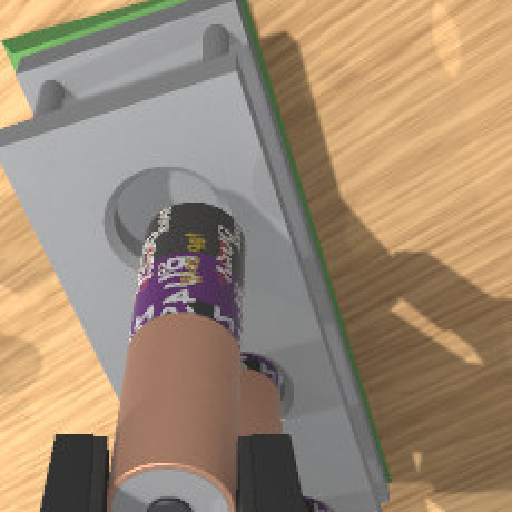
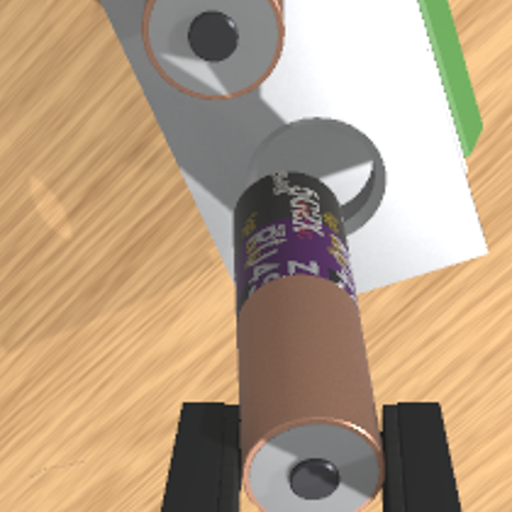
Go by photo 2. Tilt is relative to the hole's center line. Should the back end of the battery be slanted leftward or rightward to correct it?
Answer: It should be slanted leftward.

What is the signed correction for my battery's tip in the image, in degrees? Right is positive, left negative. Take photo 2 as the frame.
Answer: 2.1°

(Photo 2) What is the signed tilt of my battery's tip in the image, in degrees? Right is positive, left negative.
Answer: -2.1°

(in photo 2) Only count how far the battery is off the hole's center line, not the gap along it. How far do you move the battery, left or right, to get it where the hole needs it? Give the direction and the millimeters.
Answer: 5.1 mm right

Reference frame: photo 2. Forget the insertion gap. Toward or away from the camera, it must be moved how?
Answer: Toward the camera

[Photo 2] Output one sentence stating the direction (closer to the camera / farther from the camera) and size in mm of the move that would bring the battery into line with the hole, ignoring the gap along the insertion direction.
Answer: Move it 1.5 mm closer to the camera.
